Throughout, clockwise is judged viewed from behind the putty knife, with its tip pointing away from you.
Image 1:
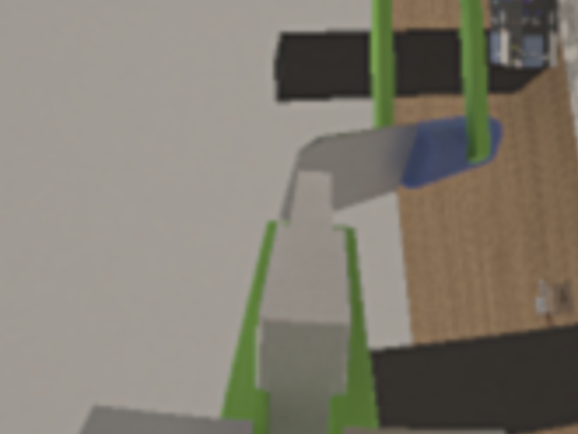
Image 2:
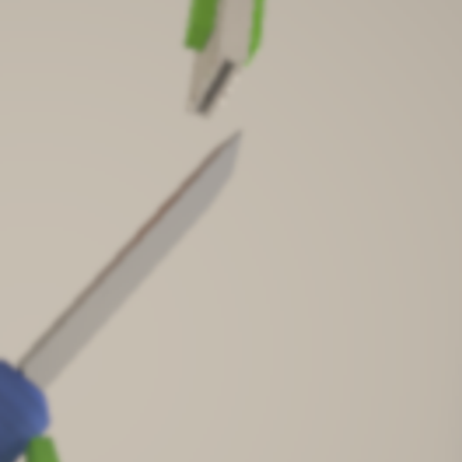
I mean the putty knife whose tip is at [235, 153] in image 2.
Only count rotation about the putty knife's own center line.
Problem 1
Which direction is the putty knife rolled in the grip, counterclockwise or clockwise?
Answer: Counterclockwise
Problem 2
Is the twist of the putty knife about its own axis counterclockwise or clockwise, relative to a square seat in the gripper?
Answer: Counterclockwise
